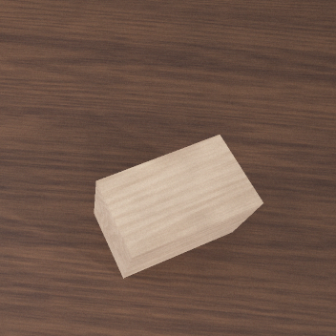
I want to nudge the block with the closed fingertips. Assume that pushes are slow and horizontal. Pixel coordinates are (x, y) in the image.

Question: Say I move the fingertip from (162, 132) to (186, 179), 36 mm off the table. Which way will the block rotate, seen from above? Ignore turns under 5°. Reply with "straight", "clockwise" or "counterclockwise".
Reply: clockwise
